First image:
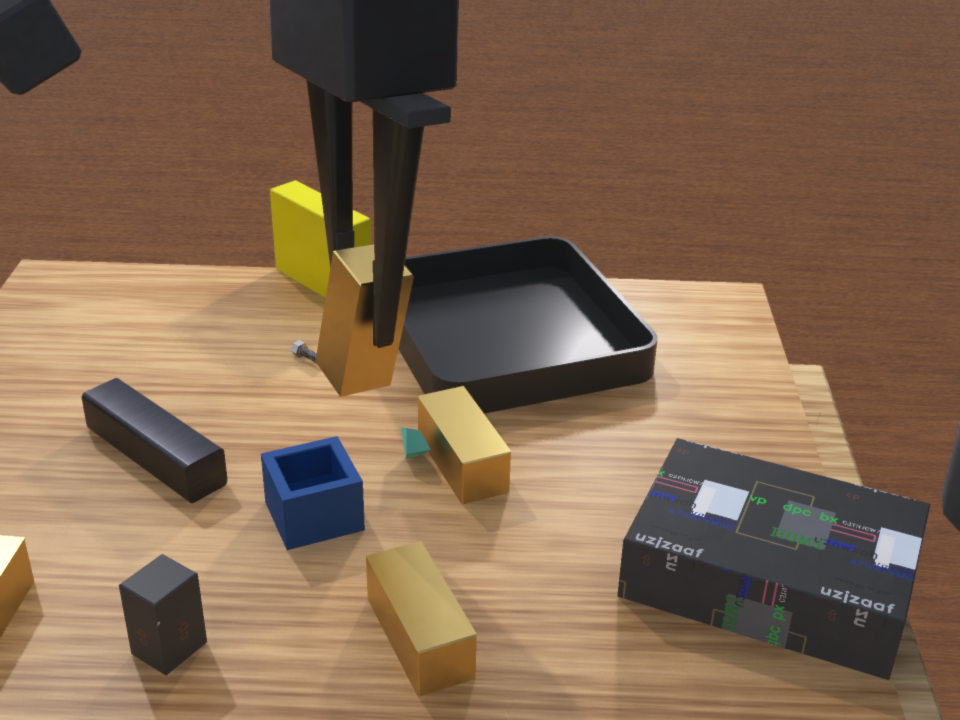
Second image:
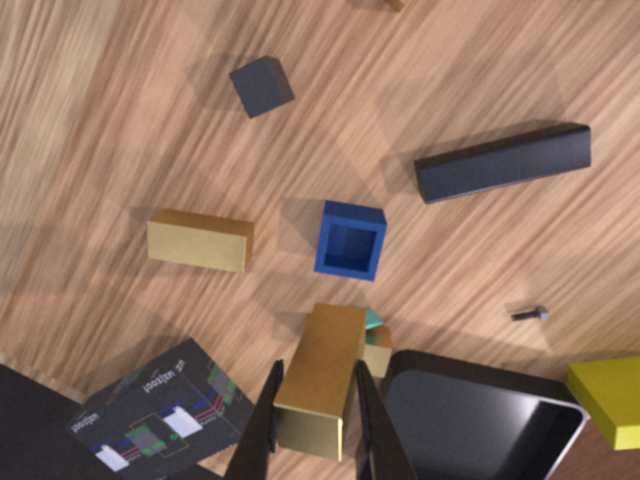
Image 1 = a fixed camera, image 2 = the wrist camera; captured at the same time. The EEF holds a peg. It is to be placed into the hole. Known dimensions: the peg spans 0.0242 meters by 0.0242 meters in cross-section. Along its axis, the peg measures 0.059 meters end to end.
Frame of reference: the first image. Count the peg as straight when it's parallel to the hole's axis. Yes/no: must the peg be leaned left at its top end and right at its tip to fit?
yes

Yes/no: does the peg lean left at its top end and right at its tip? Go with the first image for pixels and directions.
no

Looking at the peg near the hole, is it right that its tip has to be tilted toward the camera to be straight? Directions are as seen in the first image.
Yes

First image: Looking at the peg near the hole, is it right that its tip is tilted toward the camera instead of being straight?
No
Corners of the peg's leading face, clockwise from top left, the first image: (317, 363), (364, 353), (388, 386), (340, 396)
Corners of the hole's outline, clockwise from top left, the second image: (330, 224), (376, 232), (367, 272), (323, 265)
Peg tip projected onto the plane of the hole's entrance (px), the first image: (356, 456)
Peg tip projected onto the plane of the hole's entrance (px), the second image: (342, 280)
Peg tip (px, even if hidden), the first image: (352, 374)

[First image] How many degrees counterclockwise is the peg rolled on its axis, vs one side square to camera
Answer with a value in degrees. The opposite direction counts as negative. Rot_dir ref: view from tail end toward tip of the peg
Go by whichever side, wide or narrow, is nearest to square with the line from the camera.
34
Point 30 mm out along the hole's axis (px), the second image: (349, 273)
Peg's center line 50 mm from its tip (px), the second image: (314, 412)
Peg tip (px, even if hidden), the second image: (341, 325)
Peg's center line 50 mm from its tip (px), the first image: (370, 281)
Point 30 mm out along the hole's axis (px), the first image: (307, 411)

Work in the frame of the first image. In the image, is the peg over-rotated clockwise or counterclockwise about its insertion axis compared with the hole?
counterclockwise

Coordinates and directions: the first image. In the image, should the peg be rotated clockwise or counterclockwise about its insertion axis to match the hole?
clockwise

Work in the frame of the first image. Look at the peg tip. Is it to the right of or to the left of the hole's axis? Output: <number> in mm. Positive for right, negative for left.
20.2

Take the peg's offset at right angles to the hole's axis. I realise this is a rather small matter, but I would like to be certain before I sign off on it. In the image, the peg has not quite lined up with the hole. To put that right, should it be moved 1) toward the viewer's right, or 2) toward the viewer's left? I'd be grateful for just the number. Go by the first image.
2
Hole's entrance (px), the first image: (311, 467)
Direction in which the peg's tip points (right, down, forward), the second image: [0.25, -0.47, 0.85]

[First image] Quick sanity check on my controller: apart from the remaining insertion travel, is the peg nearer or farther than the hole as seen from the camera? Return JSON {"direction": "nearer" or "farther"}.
{"direction": "farther"}
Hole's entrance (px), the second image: (349, 249)
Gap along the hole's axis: 44.2 mm

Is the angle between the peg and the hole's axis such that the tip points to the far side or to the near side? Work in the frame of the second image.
Near side

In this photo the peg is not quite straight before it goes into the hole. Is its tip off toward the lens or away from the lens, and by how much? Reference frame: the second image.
Toward the lens, 6°
